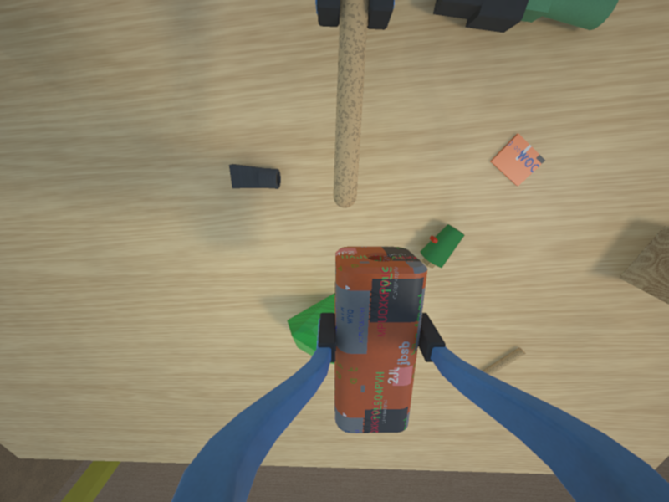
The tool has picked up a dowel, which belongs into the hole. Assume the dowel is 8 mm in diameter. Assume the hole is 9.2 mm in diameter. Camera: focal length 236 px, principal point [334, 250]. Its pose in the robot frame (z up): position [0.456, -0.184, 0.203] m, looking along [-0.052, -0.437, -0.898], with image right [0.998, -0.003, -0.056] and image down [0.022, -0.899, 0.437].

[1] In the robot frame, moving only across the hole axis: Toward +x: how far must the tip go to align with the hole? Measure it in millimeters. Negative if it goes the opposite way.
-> +14
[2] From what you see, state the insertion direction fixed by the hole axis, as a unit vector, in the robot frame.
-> [0.00, -0.99, 0.17]
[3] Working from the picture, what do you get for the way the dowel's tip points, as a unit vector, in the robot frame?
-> [-0.03, -0.98, 0.18]
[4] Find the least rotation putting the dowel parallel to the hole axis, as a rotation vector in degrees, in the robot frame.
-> [1, 0, 2]
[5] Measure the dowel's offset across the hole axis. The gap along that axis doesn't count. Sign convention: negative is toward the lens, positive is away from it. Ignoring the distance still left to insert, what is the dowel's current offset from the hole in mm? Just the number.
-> -4
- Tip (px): [344, 207]
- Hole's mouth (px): [380, 256]
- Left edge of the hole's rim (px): [368, 256]
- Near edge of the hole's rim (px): [381, 260]
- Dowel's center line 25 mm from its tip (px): [348, 128]
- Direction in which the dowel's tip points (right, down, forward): [-0.04, 0.96, 0.27]
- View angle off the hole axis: 73°
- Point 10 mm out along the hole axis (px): [382, 230]
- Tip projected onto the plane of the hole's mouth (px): [343, 258]
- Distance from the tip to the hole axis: 14 mm
